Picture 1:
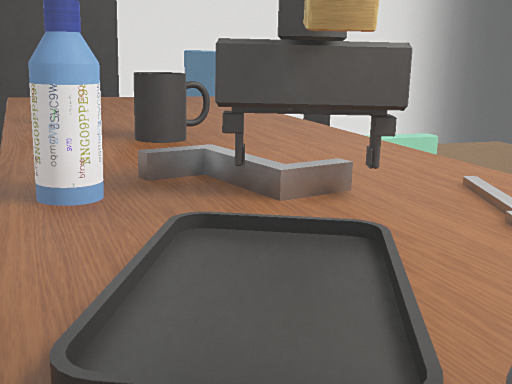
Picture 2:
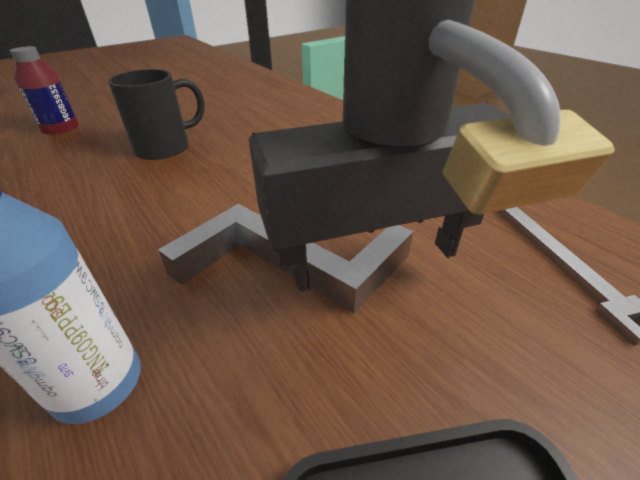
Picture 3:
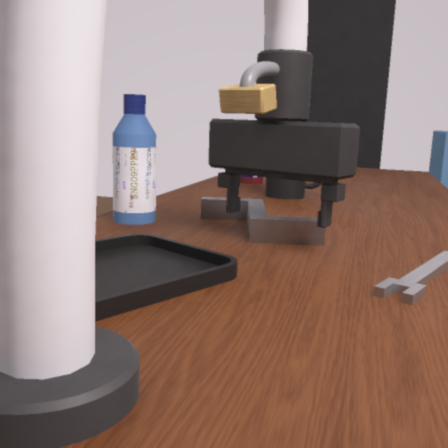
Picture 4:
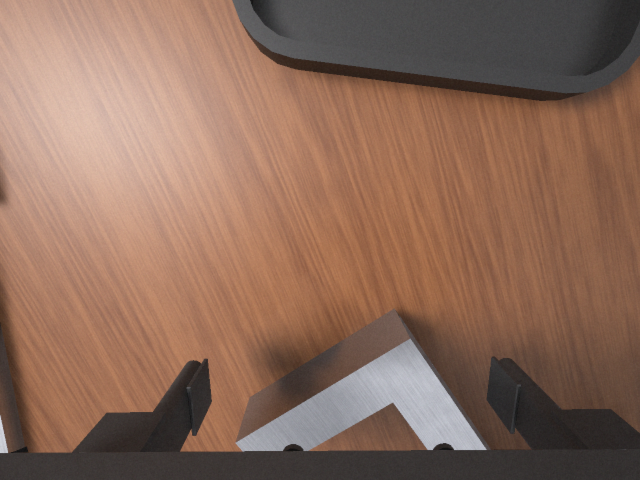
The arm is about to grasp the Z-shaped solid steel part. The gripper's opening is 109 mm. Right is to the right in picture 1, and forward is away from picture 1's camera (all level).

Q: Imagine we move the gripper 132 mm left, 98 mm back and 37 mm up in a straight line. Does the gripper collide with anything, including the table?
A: No.
